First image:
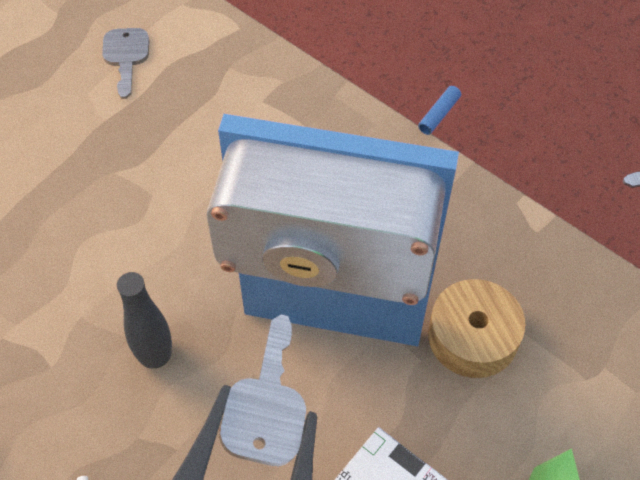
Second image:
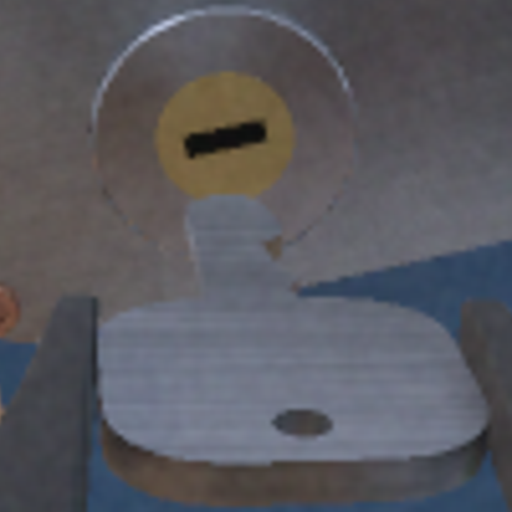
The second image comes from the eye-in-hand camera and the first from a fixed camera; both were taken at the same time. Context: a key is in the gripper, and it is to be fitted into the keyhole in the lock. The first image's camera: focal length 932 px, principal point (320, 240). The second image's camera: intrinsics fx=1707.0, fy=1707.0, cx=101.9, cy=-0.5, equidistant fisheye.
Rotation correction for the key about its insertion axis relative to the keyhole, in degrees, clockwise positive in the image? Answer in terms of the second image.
-14
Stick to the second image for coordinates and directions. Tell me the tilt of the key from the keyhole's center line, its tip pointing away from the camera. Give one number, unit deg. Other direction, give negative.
0
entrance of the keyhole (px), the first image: (299, 267)
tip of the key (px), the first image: (284, 316)
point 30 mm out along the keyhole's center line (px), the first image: (280, 342)
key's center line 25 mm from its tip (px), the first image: (270, 383)
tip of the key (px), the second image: (227, 204)
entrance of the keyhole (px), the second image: (225, 138)
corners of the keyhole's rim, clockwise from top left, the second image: (182, 136), (263, 118), (268, 141), (187, 158)
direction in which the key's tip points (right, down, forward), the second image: [-0.04, -0.23, 0.97]
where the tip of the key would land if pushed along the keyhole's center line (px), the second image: (214, 133)
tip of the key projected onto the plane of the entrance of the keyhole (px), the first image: (296, 265)
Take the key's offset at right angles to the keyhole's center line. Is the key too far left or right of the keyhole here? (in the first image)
left
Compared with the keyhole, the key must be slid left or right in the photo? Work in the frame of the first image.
Right
